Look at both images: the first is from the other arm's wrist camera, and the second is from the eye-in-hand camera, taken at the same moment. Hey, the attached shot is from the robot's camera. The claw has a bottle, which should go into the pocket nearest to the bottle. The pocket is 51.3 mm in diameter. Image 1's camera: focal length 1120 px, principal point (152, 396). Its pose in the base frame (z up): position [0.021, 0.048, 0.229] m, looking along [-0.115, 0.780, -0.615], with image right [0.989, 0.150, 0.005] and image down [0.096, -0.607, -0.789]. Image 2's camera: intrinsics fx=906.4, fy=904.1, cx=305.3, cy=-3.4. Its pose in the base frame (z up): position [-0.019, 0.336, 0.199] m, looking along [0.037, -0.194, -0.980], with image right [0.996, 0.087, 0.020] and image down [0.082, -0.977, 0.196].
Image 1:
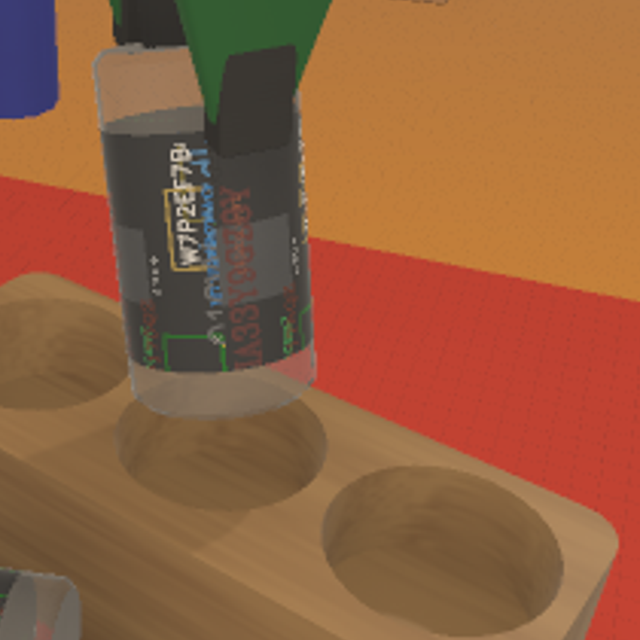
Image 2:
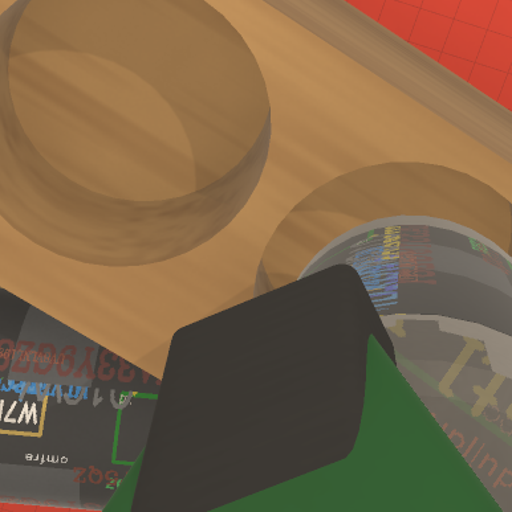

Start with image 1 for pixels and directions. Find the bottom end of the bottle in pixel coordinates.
(223, 387)
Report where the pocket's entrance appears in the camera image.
(220, 437)
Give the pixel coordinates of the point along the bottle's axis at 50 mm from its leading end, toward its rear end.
(204, 172)
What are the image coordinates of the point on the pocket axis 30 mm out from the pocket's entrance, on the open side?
(226, 334)
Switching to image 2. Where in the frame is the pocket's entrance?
(401, 301)
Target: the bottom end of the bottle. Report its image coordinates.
(414, 351)
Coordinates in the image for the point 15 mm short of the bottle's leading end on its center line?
(414, 383)
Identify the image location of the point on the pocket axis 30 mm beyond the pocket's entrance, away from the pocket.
(427, 413)
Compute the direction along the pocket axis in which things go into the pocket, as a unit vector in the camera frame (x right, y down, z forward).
[-0.02, -0.20, 0.98]
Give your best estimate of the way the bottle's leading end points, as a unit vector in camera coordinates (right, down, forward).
[0.11, 0.09, 0.99]
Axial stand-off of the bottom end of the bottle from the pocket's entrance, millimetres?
15.1 mm
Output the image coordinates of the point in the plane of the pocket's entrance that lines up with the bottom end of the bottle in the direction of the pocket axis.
(402, 300)
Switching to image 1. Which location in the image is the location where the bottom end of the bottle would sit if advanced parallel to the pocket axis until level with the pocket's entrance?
(221, 437)
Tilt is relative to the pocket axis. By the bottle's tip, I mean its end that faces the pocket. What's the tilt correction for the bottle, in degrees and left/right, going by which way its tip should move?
8° left
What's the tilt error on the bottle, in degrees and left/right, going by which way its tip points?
8° right
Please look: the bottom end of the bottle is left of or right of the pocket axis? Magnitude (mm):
Right, 0.1 mm
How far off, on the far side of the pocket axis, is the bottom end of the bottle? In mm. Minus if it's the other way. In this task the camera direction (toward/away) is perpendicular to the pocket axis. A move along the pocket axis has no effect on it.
0.1
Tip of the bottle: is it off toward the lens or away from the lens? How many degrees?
Toward the lens, 16°
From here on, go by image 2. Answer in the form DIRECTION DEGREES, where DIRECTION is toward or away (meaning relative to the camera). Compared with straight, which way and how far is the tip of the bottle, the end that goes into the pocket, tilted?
away 18
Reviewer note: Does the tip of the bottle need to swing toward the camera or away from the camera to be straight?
The tip needs to swing 18° toward the camera.
